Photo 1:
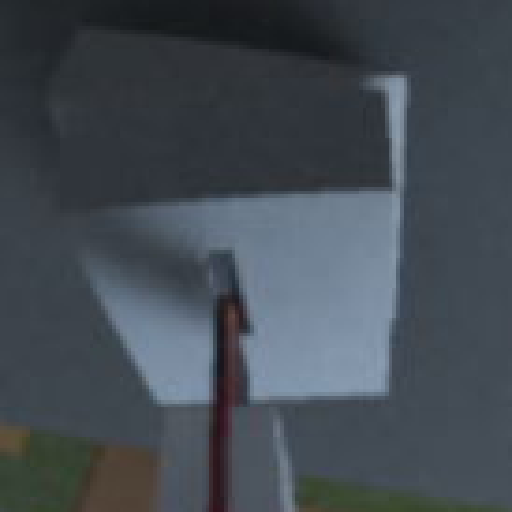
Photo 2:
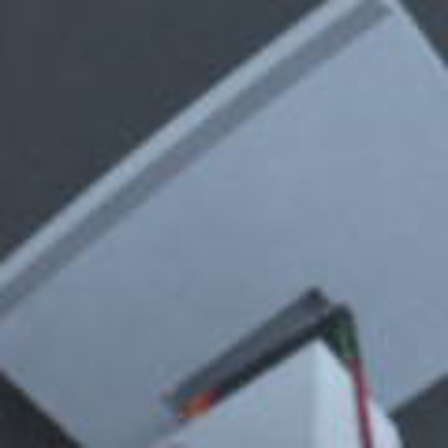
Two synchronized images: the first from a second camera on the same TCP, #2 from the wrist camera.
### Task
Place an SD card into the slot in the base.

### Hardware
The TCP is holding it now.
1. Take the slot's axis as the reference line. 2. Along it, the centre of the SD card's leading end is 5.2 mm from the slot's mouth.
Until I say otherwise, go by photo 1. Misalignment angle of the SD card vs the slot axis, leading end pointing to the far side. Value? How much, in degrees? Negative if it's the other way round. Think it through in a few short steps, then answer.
Leading end at (234, 339)
10 mm back along its center line: (232, 400)
If it were straight, that would be at (233, 403)
The difference has a component of 2.2 px to the near side
At about 2.65 px/mm, that's 2.2 / 2.65 = 0.8 mm
Its back end leans asin(0.8 / 10) = 5° that way, so its leading end points to the far side
Answer: 5

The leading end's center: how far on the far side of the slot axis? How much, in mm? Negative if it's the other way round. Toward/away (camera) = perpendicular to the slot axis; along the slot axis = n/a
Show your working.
Photo 1: leading end at (234, 339), slot at (230, 296)
Photo 2: leading end at (266, 360), slot at (242, 356)
Let g be the gap along the axis, d the offset away from photo 1's camera, and s the offset to the right in photo 1
s ≈ 0.6 mm
In photo 1 it looks 6.2 mm out along the axis: 0.88 g + 0.48 d = 6.2
In photo 2 it looks 2.8 mm across the axis (right is positive): 0.9 d - 0.44 s = 2.8
Solving: g = 5.2 mm, d = 3.4 mm
Answer: 3.4

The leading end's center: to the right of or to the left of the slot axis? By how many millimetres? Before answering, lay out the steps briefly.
Leading end at (234, 339), slot at (230, 296)
Gap along the axis ≈ 5.2 mm
Pushed straight in, it lands at (234, 307)
Its miss has a component of 4.2 px right
Scale that way ≈ 6.85 px/mm
Offset = 4.2 / 6.85 = 0.6 mm
Answer: 0.6 mm right
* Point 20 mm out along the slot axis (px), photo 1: (229, 427)
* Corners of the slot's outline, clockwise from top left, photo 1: (205, 252), (229, 251), (251, 334), (230, 335)
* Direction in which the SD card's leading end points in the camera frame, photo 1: [-0.03, -0.91, 0.41]
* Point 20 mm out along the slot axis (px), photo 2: (250, 447)
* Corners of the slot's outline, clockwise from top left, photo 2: (157, 403), (315, 288), (331, 307), (174, 419)
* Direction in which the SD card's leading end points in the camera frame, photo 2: [0.00, -0.56, 0.83]
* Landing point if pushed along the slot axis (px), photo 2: (263, 340)

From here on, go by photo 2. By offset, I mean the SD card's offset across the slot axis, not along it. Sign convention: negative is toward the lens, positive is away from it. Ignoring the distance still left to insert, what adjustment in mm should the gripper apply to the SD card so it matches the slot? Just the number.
2.0

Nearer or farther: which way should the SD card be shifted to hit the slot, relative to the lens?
Farther
